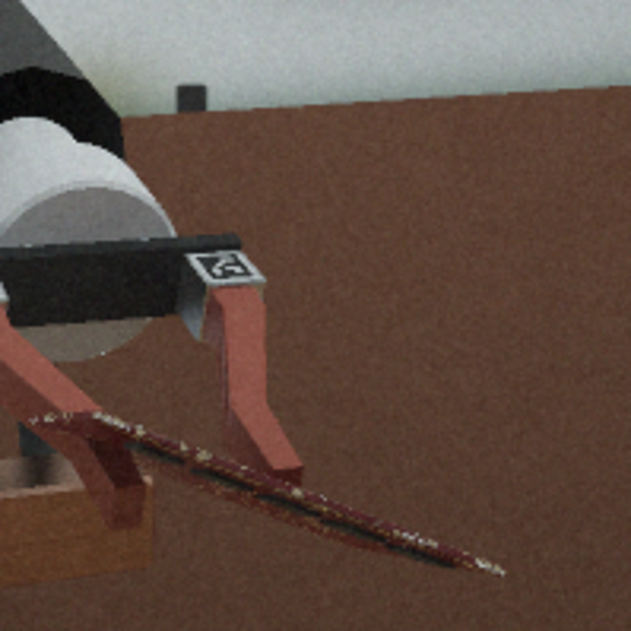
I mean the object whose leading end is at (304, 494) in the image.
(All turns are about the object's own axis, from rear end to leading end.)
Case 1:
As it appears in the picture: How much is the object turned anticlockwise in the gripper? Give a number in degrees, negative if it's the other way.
-25
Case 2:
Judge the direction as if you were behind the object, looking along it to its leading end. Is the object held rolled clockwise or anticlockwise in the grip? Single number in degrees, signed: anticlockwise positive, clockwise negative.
+25
